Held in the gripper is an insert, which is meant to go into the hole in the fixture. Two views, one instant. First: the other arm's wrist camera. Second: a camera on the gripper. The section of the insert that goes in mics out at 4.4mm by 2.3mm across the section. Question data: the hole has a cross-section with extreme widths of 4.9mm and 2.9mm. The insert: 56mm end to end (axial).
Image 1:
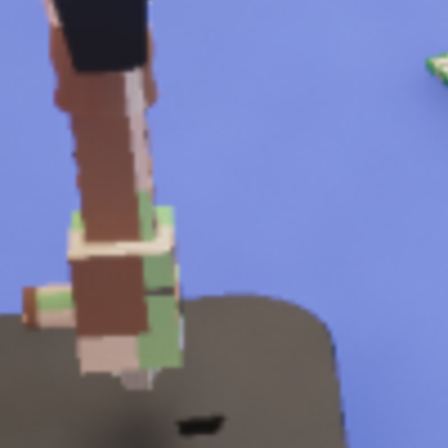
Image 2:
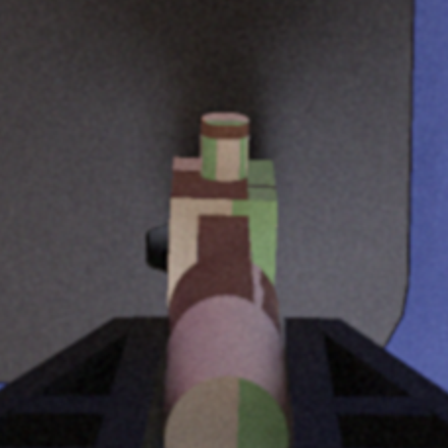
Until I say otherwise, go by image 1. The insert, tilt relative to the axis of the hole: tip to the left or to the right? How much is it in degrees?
Left, 1°
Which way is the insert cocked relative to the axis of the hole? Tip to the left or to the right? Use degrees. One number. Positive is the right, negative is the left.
-1
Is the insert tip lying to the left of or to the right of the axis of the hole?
Left
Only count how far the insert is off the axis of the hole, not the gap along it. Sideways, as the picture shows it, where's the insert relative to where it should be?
Too far left
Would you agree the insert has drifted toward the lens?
No
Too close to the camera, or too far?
Too far.
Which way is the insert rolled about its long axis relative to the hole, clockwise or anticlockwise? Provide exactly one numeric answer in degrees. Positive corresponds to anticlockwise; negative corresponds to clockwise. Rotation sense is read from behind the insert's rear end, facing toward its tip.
-2
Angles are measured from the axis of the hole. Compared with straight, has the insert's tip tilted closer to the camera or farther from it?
Closer to the camera.
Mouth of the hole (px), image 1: [200, 425]
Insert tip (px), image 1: [137, 384]
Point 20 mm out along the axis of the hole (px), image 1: [181, 257]
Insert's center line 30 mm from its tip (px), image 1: [109, 120]
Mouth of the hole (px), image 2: [161, 248]
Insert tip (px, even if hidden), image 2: [221, 195]
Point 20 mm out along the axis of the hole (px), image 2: [147, 318]
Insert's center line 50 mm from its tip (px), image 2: [225, 402]
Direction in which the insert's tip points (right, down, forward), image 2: [-0.02, -0.19, 0.98]
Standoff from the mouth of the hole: 1.7 mm
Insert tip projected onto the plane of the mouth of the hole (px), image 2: [221, 190]
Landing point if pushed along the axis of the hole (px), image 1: [138, 398]
